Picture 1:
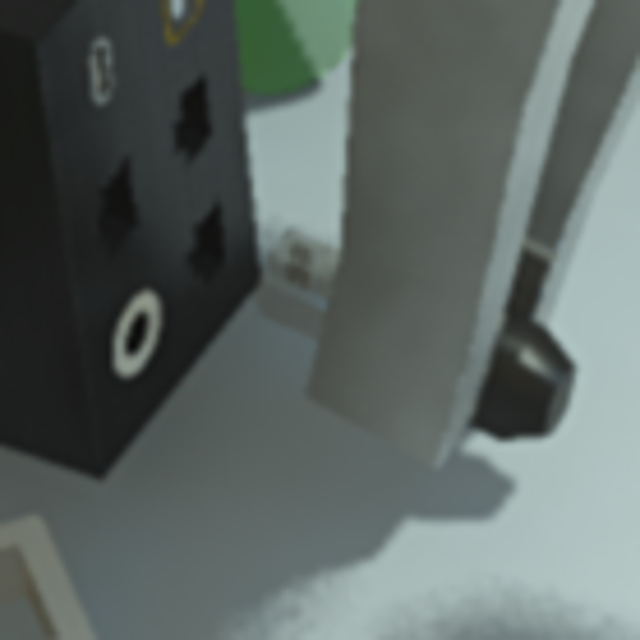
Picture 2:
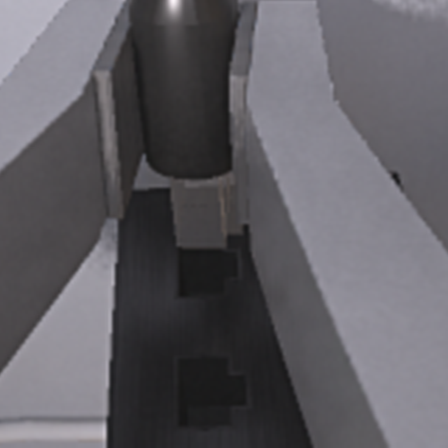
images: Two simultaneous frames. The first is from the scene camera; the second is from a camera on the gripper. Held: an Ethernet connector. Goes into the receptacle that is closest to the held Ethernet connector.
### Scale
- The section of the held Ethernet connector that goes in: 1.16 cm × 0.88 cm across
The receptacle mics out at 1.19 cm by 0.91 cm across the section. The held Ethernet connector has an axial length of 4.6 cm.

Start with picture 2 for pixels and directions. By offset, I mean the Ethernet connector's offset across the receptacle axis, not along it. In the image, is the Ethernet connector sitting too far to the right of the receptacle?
Yes
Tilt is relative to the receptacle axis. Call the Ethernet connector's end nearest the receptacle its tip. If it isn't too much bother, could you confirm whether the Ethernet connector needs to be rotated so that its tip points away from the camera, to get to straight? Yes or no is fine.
Yes
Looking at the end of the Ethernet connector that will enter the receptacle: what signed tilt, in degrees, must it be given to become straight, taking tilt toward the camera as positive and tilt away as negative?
-9°
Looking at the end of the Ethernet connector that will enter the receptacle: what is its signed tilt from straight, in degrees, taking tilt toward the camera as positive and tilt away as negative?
9°
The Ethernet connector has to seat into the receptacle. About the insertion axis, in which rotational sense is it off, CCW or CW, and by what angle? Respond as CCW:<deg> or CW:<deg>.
CW:6
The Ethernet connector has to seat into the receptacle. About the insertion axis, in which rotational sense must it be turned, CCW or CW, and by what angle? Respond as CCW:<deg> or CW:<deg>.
CCW:6
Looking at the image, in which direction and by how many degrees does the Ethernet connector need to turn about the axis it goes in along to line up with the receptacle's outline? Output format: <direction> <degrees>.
counterclockwise 6
